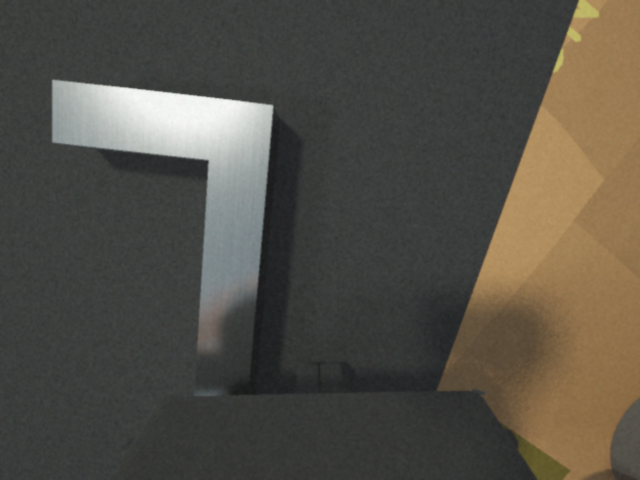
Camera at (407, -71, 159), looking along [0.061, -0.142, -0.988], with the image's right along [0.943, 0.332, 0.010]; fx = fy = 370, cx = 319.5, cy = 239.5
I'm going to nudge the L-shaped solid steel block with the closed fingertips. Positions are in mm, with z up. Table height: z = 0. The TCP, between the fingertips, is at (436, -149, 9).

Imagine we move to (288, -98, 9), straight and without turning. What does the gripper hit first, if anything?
The L-shaped solid steel block
